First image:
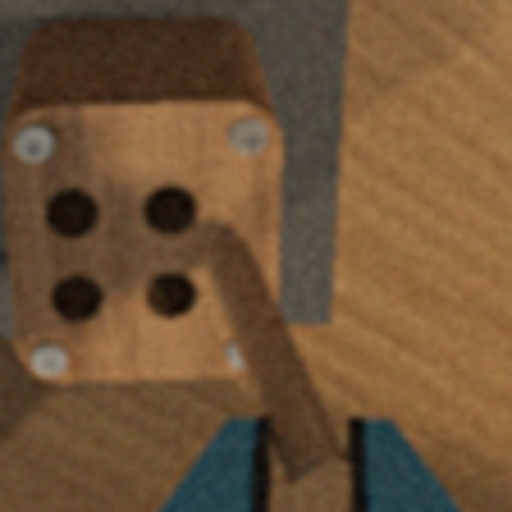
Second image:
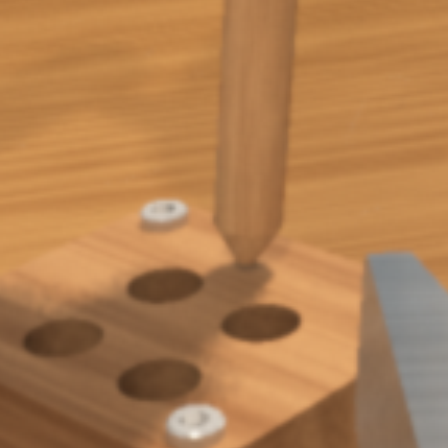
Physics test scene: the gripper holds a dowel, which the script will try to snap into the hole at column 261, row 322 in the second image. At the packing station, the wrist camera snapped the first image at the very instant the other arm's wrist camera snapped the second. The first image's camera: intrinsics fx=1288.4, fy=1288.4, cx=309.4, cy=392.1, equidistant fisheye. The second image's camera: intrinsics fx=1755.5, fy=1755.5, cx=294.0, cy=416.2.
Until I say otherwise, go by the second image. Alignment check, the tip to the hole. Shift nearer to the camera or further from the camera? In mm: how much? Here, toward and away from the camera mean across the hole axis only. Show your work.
The second image: tip at (245, 261), hole at (261, 322)
The first image: tip at (222, 242), hole at (171, 295)
Let g be the gap along the axis, d the offset away from the second image's camera, and s the offset to the right in the second image
s ≈ -1.2 mm
In the second image it looks 7.3 mm out along the axis: 0.88 g + 0.47 d = 7.3
In the first image it looks -7.9 mm out along the axis: 0.5 g - 0.59 d + 0.63 s = -7.9
Solving: g = 1.3 mm, d = 13.2 mm
=> 13.2 mm nearer
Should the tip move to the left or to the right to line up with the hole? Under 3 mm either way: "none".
none
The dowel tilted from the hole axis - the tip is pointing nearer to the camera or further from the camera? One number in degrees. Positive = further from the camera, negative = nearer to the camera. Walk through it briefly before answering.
If it were straight, the dowel would be seen about 64° from end-on
It's seen about 67° from end-on
Its tail end leans 67 - 64 = 3° further from the camera, so its tip points nearer to the camera
=> -3
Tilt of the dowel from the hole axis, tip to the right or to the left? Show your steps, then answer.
Tip at (245, 261)
30 mm back along its center line: (260, 8)
If it were straight, that would be at (224, 13)
The difference has a component of 36.7 px to the right
At about 9.17 px/mm, that's 36.7 / 9.17 = 4.0 mm
Its tail end leans asin(4.0 / 30) = 8° that way, so its tip points to the left
=> left
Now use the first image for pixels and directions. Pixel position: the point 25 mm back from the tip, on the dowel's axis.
(258, 327)
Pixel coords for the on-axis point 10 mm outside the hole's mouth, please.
(174, 326)
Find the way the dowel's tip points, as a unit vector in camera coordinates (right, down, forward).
[-0.26, -0.59, 0.76]
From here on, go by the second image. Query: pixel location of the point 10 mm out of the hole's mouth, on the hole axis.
(254, 241)
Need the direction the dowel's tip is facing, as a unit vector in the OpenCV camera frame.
[-0.07, 0.88, 0.46]
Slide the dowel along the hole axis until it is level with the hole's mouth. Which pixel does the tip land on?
(246, 271)
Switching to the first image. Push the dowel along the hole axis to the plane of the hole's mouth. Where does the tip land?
(221, 238)
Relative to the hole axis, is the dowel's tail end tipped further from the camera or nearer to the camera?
further
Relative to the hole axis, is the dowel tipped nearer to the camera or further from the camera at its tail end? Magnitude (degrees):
4° further
